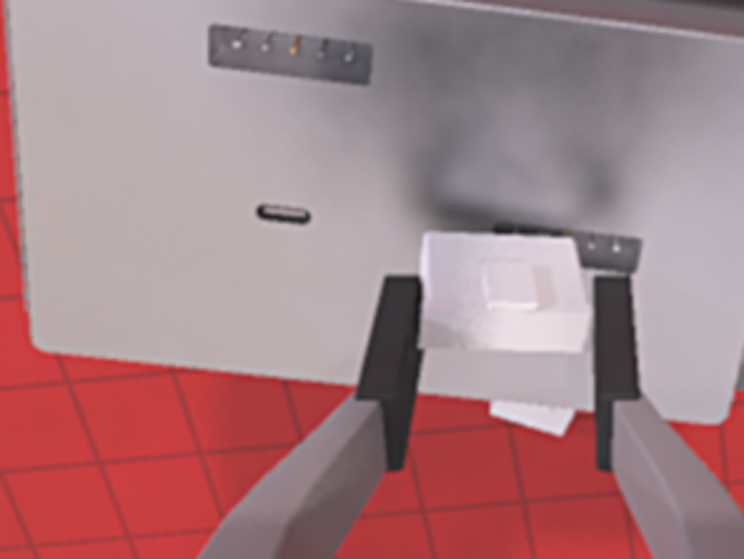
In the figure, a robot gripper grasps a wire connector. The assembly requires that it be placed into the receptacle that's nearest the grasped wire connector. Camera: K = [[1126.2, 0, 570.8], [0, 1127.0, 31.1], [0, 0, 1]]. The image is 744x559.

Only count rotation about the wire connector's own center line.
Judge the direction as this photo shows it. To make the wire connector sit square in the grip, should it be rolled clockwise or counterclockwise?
counterclockwise
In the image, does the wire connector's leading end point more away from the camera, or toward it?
away
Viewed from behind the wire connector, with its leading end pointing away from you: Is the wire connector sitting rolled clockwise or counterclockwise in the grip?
clockwise
